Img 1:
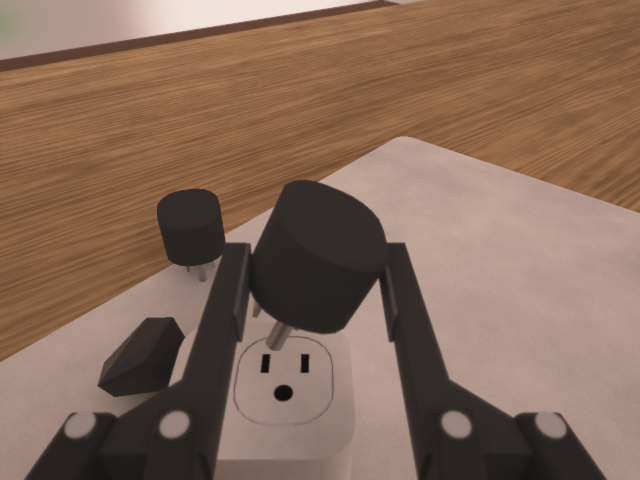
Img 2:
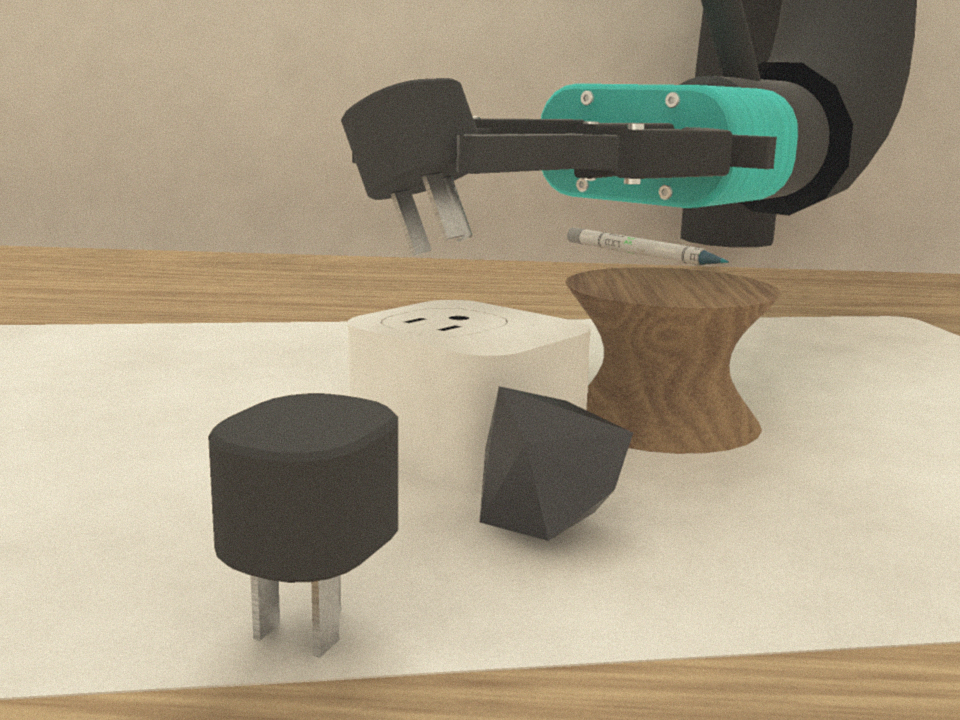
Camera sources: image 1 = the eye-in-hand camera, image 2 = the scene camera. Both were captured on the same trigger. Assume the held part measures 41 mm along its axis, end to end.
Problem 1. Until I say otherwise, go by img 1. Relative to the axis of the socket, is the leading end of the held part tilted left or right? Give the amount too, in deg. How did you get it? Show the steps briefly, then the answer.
Leading end at [274, 329]
30 mm back along its center line: [318, 251]
If it were straight, that would be at [267, 246]
The difference has a component of 51.0 px right
At about 4.05 px/mm, that's 51.0 / 4.05 = 12.6 mm
Its upper end leans asin(12.6 / 30) = 25° that way, so its leading end points left
So: 25° left
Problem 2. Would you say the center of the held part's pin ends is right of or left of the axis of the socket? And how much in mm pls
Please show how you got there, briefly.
Leading end at [274, 329], socket at [284, 376]
Gap along the axis ≈ 21.7 mm
Pushed straight in, it lands at [278, 376]
Its miss has a component of 6.2 px left
Scale that way ≈ 3.21 px/mm
Offset = 6.2 / 3.21 = 1.9 mm
So: 1.9 mm left
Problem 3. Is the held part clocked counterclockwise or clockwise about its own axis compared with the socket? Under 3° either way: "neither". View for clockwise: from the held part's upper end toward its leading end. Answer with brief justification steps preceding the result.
Across its leading end, its midline runs from [250, 322] to [297, 336]
Matched to the socket, that would run from [250, 322] to [297, 336]
So it's rolled about 0°
So: neither
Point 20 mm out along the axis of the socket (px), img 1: [281, 333]
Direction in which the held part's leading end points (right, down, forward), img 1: [-0.42, 0.75, 0.51]
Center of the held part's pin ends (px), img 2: [450, 243]
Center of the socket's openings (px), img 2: [444, 321]
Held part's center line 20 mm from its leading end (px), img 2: [426, 172]
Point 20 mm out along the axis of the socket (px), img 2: [445, 248]
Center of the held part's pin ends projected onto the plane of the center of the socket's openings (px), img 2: [449, 322]
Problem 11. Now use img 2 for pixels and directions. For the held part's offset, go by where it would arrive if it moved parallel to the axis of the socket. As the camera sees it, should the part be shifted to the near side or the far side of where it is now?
the far side
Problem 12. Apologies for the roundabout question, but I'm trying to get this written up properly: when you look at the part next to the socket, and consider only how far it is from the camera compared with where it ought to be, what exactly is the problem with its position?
It's too close to the camera
